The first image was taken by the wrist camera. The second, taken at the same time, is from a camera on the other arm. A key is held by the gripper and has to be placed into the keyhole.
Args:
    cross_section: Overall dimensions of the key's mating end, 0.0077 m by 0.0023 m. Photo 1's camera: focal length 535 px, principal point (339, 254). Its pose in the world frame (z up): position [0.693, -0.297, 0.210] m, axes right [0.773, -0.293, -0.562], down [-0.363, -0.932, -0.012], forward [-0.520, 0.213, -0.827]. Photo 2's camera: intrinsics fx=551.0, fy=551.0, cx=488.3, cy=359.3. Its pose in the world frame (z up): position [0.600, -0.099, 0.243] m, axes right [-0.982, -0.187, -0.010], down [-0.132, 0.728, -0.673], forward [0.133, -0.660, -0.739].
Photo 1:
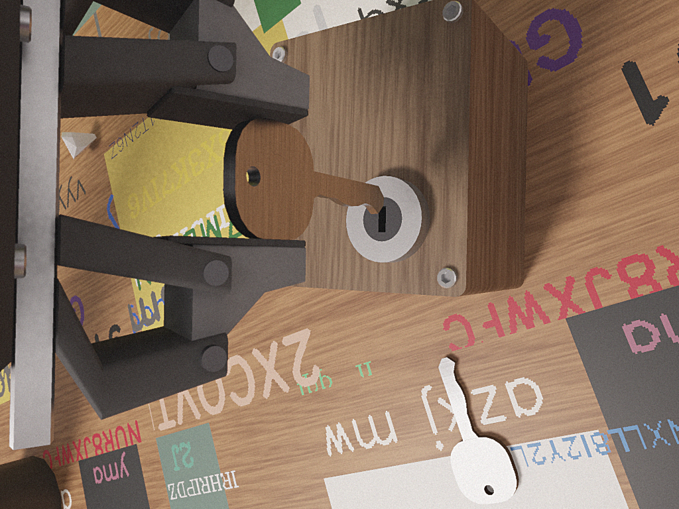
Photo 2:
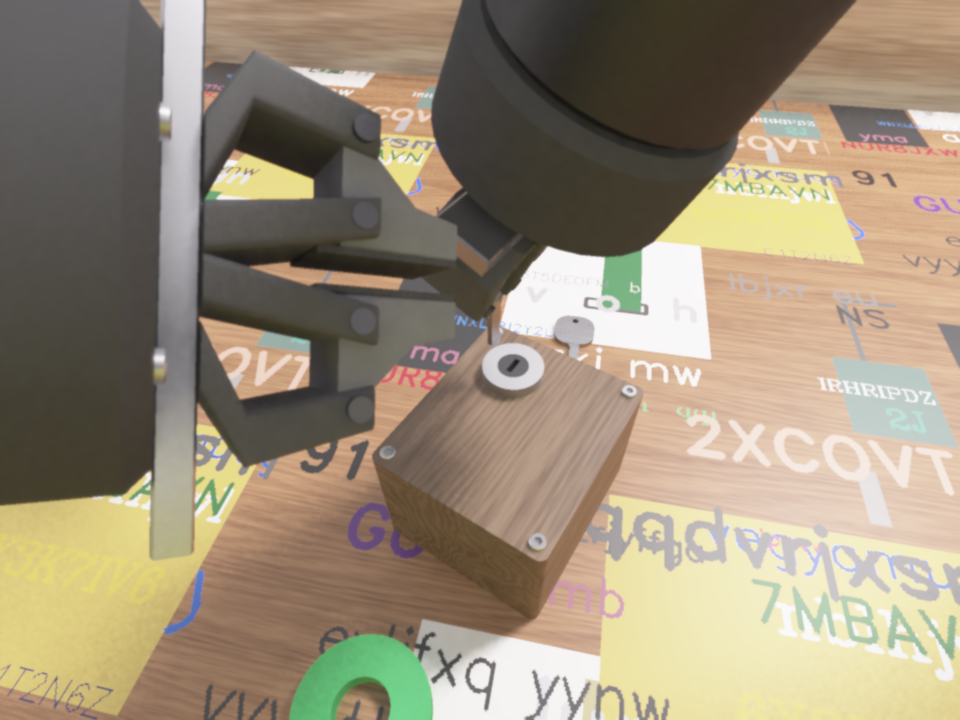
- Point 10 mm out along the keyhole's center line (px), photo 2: (513, 349)
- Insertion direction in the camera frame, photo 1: [0.56, 0.01, 0.83]
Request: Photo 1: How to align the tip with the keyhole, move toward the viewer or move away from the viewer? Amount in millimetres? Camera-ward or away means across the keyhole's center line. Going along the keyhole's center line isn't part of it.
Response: Away, 5.9 mm
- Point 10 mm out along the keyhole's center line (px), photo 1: (365, 216)
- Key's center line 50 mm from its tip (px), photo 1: (257, 178)
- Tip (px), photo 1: (380, 201)
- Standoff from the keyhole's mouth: 13.1 mm
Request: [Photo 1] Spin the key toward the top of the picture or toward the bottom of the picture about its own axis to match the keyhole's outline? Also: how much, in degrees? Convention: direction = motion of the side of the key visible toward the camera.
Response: 0.0°
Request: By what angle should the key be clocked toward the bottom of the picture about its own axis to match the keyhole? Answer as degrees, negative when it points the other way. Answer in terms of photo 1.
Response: 0.0
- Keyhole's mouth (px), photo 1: (382, 219)
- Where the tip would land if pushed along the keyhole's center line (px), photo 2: (494, 365)
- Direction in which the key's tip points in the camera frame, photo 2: [0.01, 0.68, 0.74]
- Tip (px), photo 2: (494, 344)
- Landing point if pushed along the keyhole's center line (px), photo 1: (401, 205)
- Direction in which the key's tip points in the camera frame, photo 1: [0.56, 0.01, 0.83]
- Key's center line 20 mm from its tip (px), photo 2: (494, 308)
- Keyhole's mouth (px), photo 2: (513, 365)
